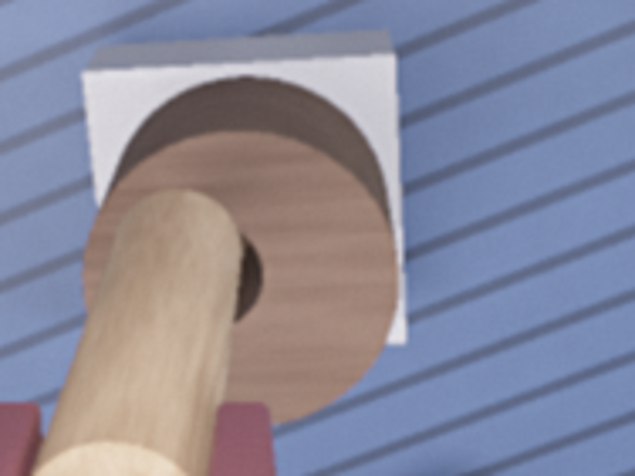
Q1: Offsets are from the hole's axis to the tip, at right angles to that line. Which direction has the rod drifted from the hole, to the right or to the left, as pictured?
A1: It has drifted to the left.
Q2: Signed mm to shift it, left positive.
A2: -6 mm
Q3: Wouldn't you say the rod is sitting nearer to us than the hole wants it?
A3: Yes
